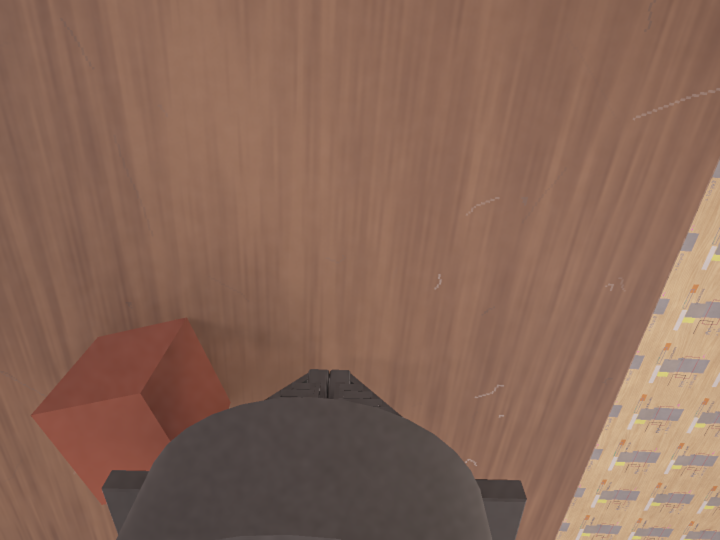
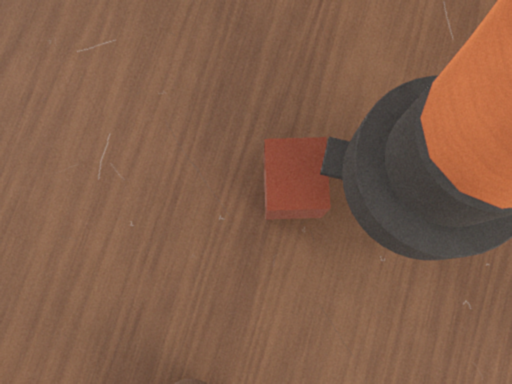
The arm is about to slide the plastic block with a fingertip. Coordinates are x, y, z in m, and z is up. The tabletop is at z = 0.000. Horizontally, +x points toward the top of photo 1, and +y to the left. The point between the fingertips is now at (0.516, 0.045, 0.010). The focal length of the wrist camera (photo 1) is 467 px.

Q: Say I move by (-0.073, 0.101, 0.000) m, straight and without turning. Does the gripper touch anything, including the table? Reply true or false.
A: true

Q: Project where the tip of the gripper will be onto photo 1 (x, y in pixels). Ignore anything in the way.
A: (93, 512)

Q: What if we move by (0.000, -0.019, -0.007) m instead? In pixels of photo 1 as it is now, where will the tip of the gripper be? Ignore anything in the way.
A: (386, 366)

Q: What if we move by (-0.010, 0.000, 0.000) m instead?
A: (330, 400)
